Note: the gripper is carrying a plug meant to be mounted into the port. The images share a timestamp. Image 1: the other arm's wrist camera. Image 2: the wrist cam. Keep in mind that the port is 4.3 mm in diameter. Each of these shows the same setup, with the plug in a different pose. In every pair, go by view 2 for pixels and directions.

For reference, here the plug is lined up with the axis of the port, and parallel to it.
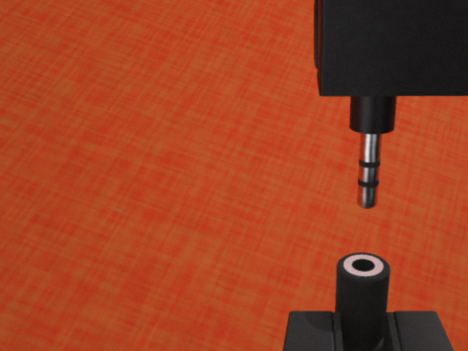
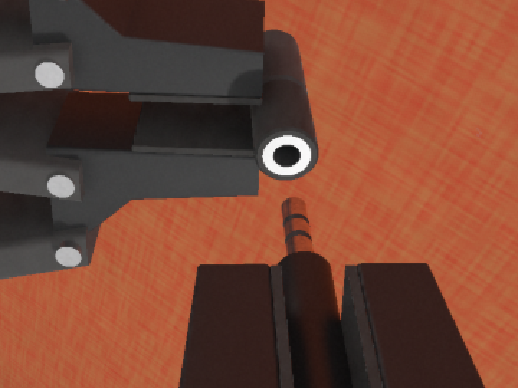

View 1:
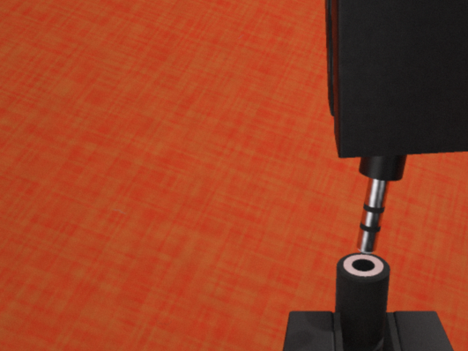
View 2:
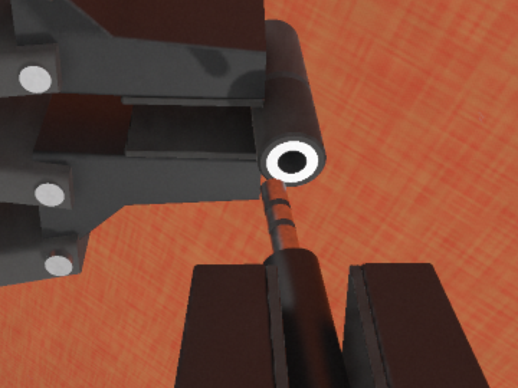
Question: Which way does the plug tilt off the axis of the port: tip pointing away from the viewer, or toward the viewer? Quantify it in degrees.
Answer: toward, 7.9°
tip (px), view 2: [272, 184]
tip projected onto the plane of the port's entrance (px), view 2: [268, 161]
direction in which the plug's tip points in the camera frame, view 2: [-0.09, -0.64, 0.77]

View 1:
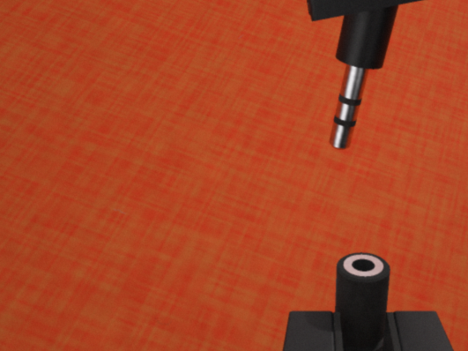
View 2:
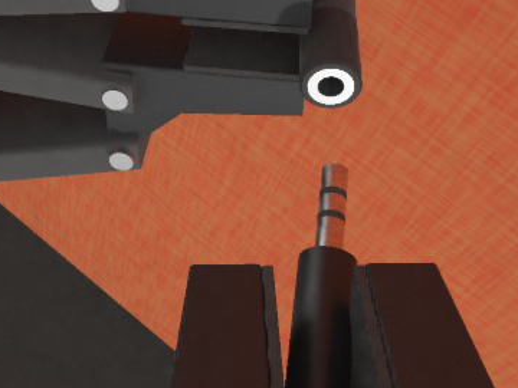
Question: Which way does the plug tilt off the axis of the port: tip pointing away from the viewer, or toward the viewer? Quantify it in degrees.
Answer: toward, 9.8°
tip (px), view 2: [335, 167]
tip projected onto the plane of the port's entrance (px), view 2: [330, 60]
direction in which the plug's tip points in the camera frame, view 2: [0.17, -0.76, 0.63]

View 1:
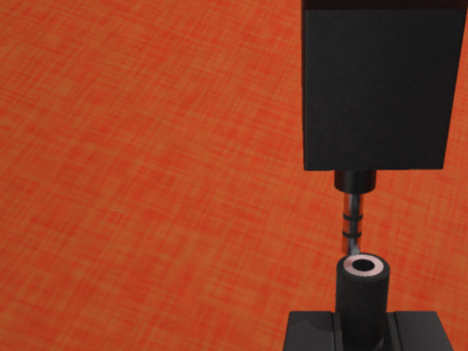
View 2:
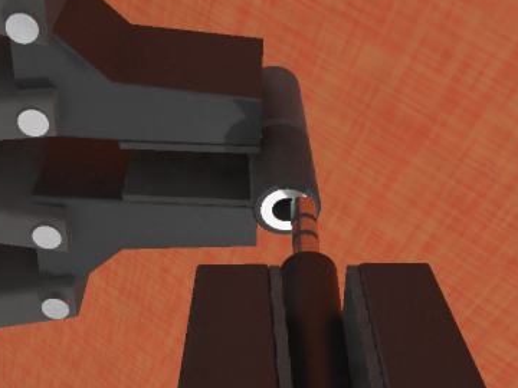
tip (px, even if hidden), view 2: [302, 203]
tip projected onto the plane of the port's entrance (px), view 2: [301, 197]
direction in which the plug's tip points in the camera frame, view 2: [0.05, -0.50, 0.86]
